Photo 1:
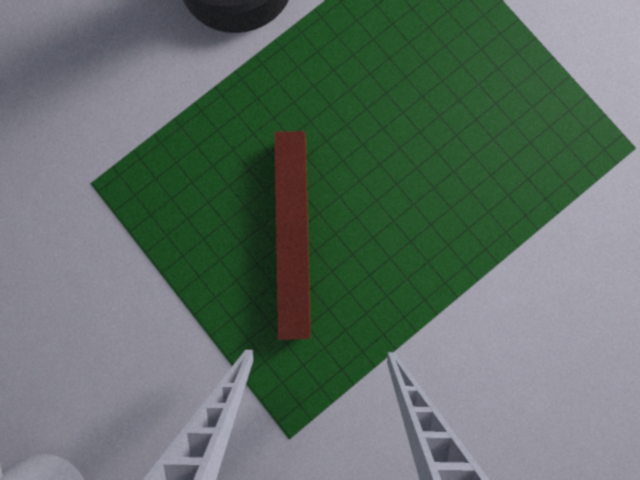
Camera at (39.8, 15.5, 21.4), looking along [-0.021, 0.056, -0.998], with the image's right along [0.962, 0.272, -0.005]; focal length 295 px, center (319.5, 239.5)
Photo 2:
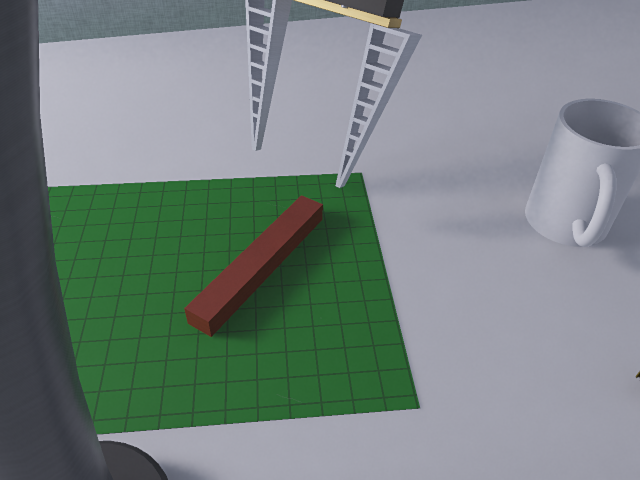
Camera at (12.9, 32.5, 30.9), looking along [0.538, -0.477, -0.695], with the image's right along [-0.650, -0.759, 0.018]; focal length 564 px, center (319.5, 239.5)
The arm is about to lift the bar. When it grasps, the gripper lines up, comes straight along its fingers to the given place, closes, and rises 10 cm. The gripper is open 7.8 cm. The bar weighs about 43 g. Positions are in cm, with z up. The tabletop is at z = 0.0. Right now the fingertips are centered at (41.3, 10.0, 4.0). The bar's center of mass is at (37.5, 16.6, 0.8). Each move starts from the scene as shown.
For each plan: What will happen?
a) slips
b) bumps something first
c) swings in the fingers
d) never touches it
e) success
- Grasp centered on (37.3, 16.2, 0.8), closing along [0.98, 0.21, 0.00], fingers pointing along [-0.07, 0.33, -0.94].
e
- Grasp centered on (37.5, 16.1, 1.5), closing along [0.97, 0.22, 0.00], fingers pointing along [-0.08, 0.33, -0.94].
e
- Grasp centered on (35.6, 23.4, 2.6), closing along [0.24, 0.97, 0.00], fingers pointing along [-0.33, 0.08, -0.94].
d
